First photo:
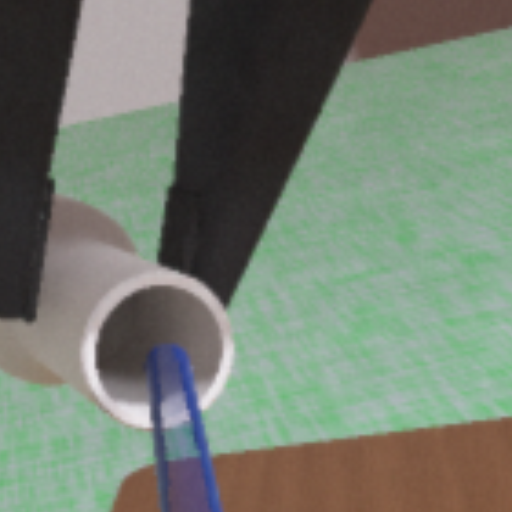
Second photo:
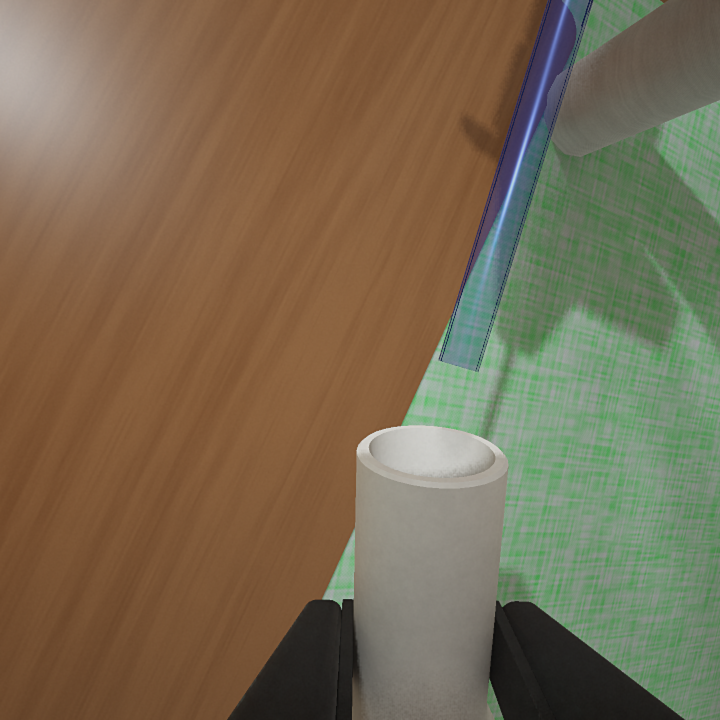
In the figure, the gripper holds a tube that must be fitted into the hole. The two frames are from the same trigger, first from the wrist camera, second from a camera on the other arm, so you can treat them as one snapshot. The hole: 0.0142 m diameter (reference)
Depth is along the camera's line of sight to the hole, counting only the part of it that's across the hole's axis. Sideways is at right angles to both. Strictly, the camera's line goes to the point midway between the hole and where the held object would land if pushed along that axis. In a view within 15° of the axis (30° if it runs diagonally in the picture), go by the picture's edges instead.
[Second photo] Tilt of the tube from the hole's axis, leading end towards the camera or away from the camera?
Towards
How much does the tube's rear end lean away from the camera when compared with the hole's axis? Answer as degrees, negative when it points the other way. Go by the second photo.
10
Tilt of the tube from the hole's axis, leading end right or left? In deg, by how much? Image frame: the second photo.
Left, 13°
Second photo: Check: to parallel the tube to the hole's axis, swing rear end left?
Yes
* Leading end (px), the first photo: (167, 365)
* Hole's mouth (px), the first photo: (159, 352)
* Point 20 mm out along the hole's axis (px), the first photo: (228, 391)
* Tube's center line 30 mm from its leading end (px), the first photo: (185, 474)
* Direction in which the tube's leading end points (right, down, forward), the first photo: [-0.01, -0.14, 0.99]
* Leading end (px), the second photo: (458, 366)
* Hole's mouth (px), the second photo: (430, 449)
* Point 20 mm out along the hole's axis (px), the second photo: (440, 270)
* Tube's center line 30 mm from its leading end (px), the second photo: (541, 94)
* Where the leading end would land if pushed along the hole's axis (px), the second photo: (452, 450)
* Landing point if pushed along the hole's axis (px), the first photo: (137, 347)
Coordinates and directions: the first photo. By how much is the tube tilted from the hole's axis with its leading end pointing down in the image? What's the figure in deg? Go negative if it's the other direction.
-13
